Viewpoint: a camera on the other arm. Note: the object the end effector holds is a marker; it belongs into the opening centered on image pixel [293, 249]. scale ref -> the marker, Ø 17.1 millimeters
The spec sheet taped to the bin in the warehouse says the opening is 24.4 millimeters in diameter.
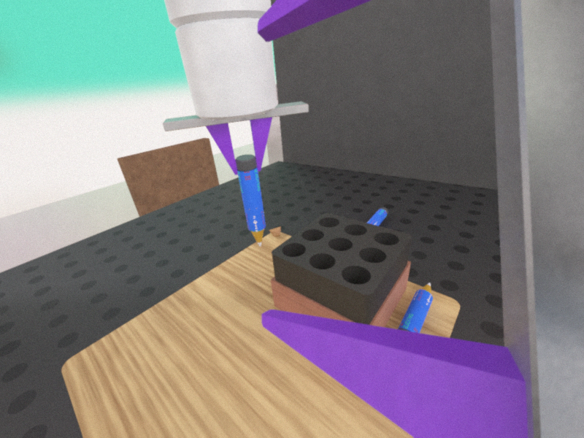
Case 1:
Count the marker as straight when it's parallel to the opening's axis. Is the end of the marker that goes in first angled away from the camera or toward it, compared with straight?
away
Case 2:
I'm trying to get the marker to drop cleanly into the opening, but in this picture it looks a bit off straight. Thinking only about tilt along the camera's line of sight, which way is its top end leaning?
Toward the camera
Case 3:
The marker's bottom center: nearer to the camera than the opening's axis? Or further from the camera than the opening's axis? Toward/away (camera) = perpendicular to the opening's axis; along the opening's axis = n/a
Further
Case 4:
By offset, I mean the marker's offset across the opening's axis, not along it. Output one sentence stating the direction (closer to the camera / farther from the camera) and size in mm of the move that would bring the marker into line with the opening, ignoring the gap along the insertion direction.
Move it 5.6 mm closer to the camera.
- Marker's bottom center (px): (260, 245)
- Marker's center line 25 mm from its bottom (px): (256, 225)
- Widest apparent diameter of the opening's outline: 24 px
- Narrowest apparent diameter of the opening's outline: 14 px
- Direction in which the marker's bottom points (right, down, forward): [0.08, 0.84, 0.53]
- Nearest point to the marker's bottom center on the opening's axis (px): (293, 244)
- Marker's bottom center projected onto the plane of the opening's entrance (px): (260, 250)
